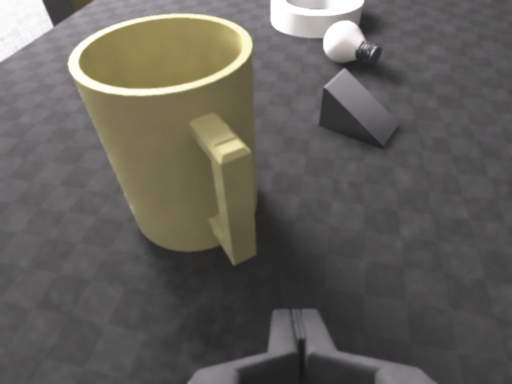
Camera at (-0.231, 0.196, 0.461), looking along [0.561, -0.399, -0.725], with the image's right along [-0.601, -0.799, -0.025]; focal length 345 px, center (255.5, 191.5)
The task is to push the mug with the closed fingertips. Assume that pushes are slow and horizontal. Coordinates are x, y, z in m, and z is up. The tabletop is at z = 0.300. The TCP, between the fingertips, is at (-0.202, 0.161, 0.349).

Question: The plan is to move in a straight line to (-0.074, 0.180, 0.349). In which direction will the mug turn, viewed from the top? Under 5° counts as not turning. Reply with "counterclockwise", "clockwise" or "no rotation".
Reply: clockwise

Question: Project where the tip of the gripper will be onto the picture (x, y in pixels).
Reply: (101, 153)
